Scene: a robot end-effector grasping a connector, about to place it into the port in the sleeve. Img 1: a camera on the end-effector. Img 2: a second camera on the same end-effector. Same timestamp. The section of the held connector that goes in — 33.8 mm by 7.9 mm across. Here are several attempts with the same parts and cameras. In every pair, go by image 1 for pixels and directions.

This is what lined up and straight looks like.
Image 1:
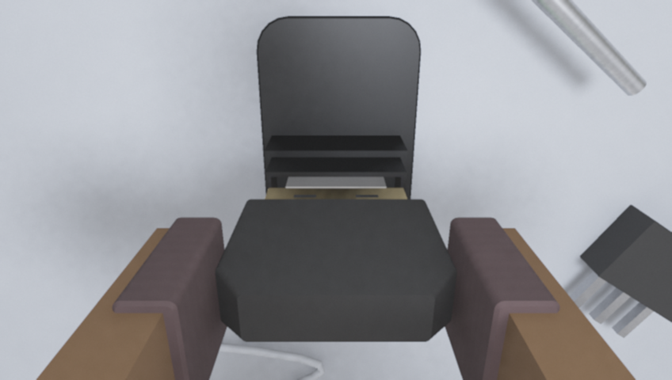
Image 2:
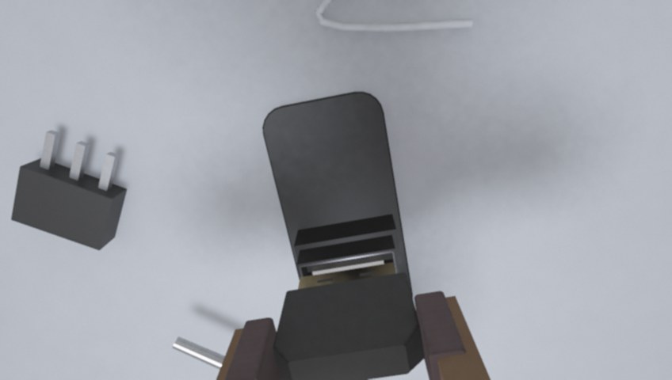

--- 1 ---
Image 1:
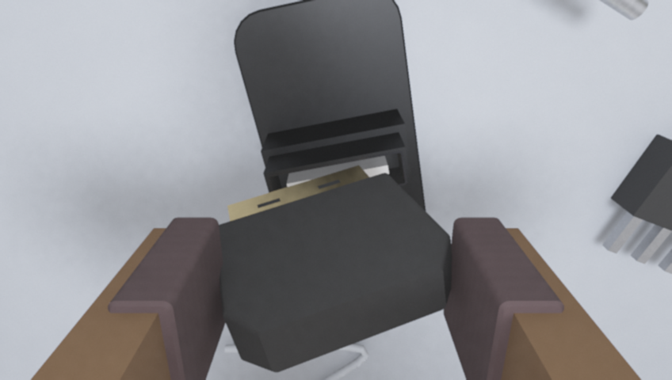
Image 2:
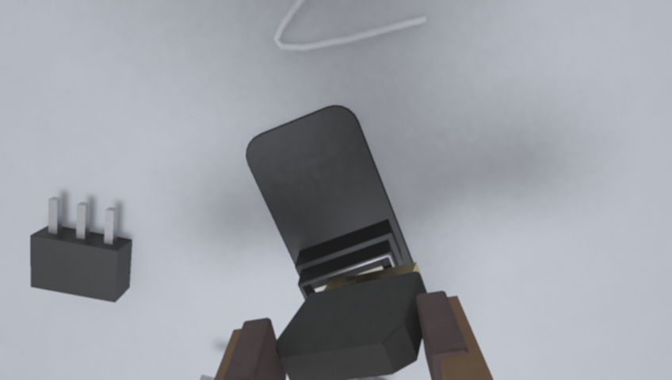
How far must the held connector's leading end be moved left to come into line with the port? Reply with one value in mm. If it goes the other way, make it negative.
-9.7

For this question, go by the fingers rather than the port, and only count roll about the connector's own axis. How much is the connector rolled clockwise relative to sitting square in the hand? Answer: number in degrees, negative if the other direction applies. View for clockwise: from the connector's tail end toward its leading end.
-11

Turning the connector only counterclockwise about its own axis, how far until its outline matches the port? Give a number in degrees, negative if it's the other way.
0
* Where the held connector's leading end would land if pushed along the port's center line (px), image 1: (299, 186)
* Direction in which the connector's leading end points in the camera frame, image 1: [-0.29, -0.42, 0.86]

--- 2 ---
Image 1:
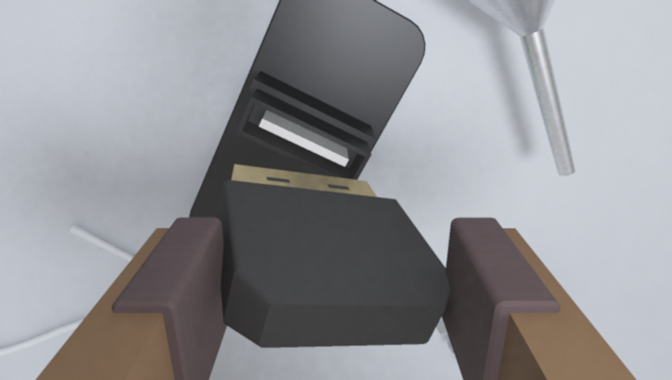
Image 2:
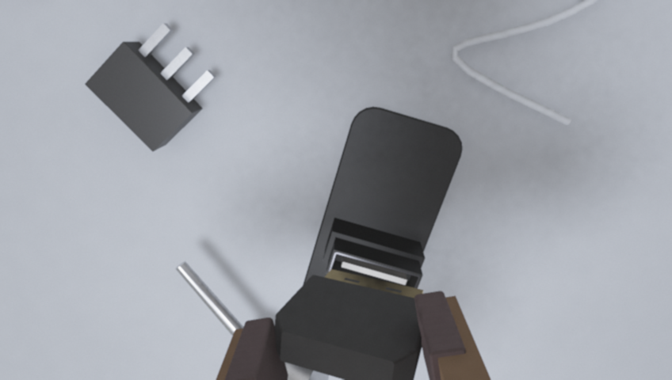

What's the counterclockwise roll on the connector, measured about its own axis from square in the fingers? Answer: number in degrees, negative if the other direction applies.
-17

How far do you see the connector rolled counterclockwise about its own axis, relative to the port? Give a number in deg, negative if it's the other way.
12
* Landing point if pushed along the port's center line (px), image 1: (303, 160)
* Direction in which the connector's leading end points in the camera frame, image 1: [-0.27, -0.51, 0.82]

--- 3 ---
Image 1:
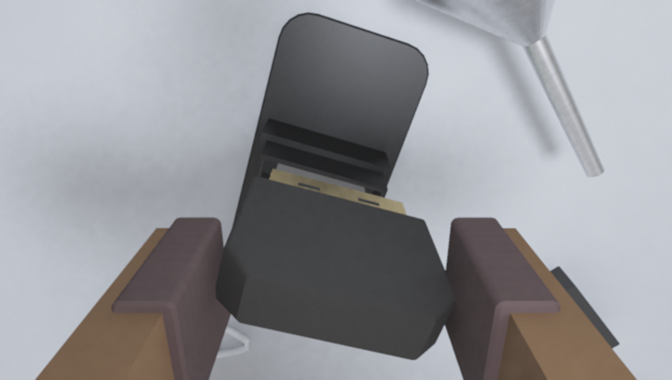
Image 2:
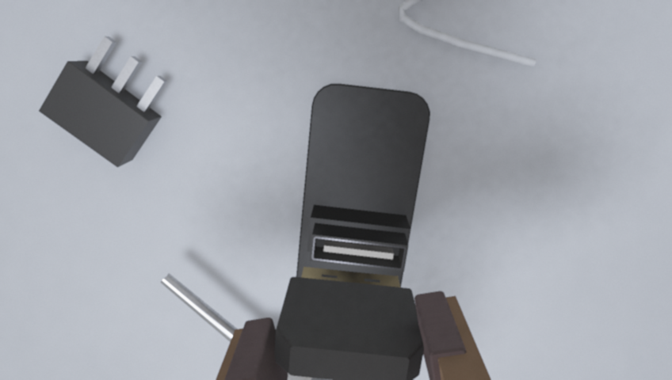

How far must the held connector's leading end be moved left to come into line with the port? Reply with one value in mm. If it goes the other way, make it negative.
3.9

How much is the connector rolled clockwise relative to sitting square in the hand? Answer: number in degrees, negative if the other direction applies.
16

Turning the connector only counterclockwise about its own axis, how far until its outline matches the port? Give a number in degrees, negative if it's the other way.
-1
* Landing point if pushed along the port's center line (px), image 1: (334, 178)
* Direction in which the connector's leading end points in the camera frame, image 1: [-0.01, -0.41, 0.91]

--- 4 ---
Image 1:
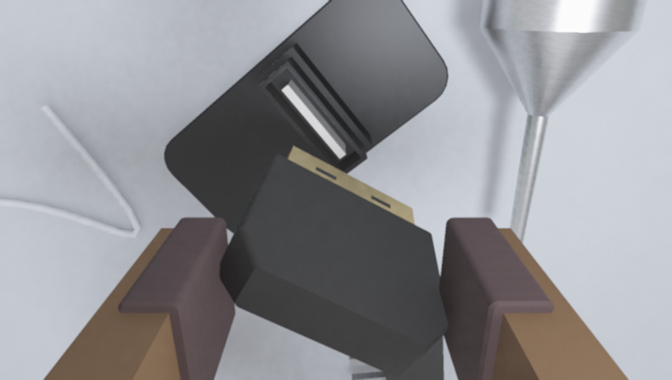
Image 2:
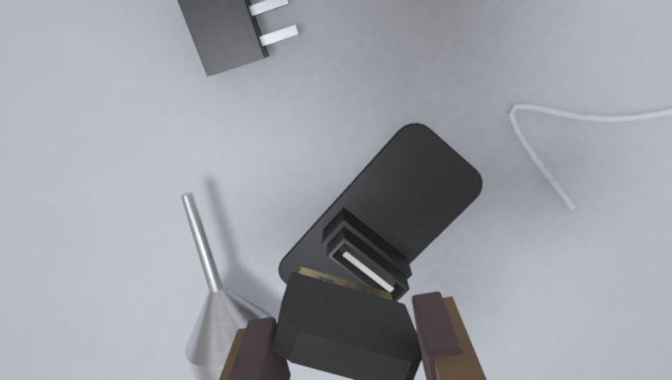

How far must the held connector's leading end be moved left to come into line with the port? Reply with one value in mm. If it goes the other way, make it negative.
9.6

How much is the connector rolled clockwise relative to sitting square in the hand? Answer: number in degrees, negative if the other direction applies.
29

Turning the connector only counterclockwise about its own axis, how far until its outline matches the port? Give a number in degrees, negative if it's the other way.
-22
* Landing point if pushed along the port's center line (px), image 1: (344, 156)
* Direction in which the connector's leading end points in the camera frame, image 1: [0.08, -0.48, 0.87]
